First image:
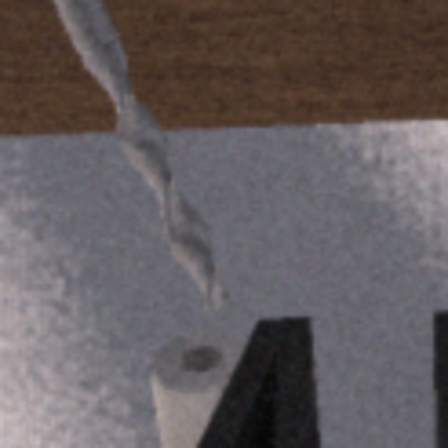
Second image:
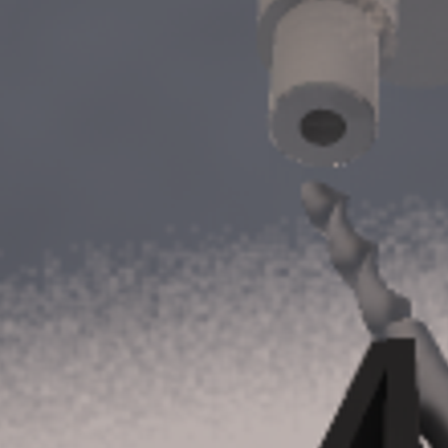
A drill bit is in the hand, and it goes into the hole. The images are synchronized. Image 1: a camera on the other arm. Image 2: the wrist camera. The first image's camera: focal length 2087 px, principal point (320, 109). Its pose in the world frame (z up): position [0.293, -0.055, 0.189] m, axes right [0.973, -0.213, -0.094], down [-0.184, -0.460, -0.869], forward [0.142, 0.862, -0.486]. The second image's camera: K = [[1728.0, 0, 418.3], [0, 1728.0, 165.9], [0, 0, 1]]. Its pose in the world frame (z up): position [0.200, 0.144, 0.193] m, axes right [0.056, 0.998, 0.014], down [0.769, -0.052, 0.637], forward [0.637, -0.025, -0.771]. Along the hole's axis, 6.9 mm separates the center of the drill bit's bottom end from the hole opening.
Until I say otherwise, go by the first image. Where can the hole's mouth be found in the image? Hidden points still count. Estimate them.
(200, 359)
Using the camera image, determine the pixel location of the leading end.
(217, 302)
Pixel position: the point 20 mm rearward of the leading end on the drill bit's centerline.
(141, 136)
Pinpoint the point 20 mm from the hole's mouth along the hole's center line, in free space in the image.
(176, 202)
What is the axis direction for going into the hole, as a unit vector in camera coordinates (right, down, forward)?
[0.09, 0.87, 0.49]
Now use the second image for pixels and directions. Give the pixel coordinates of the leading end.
(321, 192)
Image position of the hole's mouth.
(322, 127)
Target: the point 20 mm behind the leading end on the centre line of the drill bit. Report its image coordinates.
(371, 283)
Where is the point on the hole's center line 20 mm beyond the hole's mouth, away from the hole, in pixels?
(316, 262)
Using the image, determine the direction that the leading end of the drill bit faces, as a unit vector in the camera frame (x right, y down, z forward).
[-0.27, -0.39, 0.88]
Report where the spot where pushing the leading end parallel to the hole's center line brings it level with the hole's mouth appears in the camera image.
(323, 148)
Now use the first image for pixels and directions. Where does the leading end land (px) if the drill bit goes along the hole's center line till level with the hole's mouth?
(225, 355)
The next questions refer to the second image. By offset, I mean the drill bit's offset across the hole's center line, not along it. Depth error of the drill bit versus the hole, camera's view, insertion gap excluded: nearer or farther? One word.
farther
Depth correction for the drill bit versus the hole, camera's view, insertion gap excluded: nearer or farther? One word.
nearer
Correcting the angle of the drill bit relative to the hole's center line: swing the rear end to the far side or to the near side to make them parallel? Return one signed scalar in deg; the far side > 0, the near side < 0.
17
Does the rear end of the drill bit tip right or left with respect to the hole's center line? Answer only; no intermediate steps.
right
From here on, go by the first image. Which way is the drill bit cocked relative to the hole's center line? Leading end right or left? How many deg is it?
16° right
